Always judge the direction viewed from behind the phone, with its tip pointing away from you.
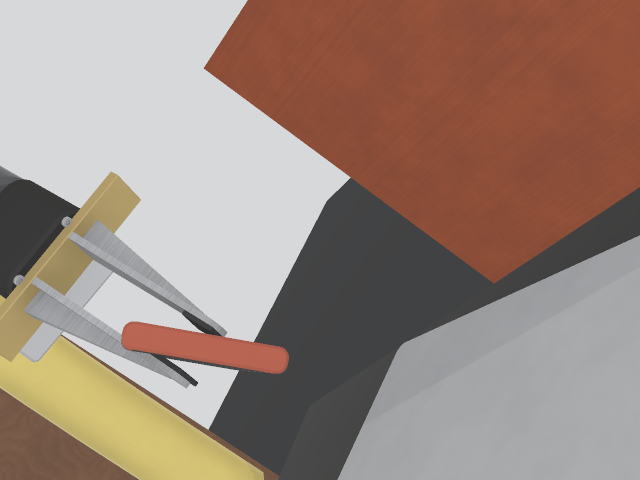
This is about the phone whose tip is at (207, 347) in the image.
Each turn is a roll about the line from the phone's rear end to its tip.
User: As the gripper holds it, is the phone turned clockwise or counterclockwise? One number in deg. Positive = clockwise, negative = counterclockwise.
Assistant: +26

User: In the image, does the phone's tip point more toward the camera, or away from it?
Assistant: toward

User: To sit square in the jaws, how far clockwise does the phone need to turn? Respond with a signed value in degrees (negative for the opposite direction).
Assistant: -26
